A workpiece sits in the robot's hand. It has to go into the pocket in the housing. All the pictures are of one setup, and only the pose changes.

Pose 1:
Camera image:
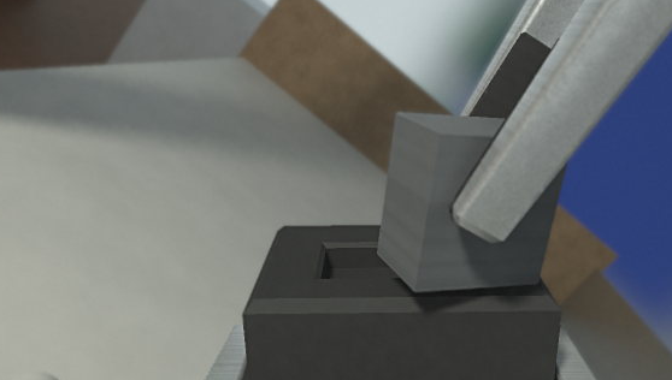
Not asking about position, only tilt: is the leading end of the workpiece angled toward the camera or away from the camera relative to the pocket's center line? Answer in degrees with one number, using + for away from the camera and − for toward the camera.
-1
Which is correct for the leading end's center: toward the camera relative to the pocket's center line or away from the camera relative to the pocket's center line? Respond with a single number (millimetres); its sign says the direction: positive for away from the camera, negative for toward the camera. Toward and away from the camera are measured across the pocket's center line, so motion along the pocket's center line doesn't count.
-11.1
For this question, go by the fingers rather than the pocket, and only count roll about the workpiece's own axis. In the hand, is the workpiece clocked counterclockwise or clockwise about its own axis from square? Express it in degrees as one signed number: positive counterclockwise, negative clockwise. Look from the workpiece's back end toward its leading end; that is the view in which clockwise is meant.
22
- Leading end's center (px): (455, 270)
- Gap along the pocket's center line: 2.7 mm

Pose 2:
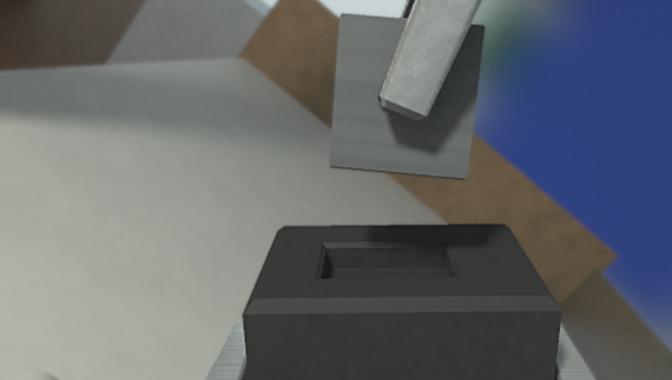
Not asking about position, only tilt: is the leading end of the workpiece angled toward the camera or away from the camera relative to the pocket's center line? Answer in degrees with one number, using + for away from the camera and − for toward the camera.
-8
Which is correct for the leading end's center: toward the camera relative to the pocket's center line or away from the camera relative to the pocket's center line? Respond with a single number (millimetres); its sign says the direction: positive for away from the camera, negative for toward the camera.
0.6
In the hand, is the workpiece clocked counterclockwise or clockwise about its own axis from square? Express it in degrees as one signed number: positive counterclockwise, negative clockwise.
-4
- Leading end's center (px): (398, 169)
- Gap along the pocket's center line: 17.7 mm

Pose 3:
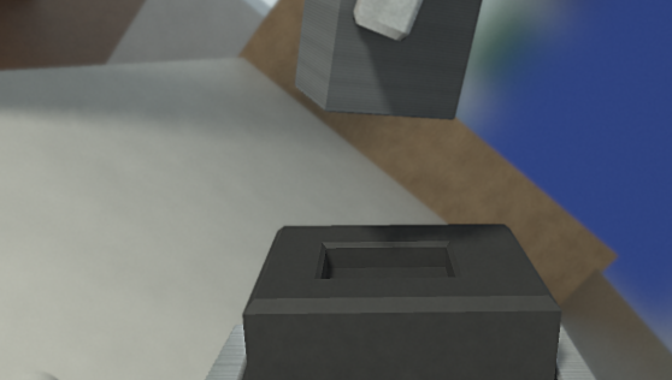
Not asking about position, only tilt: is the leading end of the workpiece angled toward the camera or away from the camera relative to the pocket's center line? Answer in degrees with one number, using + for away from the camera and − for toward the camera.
4
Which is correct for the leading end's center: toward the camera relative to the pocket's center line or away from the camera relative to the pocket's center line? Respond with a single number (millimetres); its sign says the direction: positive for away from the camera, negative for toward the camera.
-2.5
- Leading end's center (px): (373, 103)
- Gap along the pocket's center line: 30.3 mm
